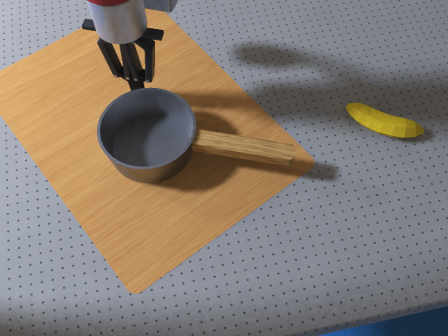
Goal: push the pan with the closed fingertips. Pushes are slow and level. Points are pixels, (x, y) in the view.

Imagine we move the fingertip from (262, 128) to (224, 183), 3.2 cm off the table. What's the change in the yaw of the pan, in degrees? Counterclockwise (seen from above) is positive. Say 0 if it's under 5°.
-35
